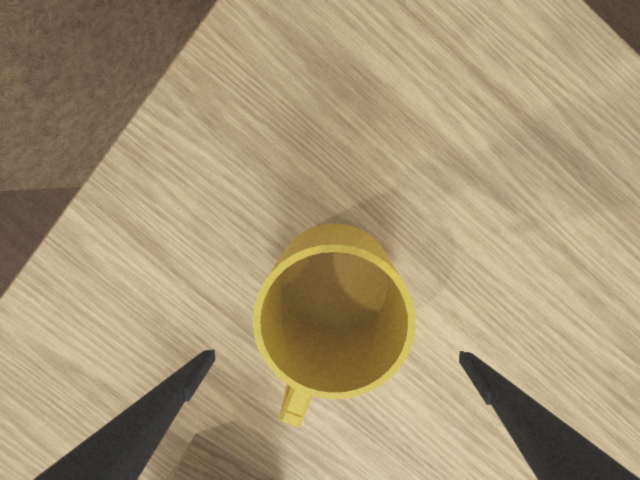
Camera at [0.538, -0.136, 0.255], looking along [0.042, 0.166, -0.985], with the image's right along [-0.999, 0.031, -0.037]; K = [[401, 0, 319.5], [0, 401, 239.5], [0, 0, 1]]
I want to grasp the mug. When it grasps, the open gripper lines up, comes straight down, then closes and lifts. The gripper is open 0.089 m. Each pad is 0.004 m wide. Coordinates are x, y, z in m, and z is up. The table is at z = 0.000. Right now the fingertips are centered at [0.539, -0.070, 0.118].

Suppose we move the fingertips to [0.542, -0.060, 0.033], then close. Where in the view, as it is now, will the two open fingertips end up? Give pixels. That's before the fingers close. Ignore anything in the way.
[255, 304] and [409, 304]

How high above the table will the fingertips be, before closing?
0.033 m

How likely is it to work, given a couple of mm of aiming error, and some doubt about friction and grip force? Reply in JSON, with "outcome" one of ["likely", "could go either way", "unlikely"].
{"outcome": "likely"}
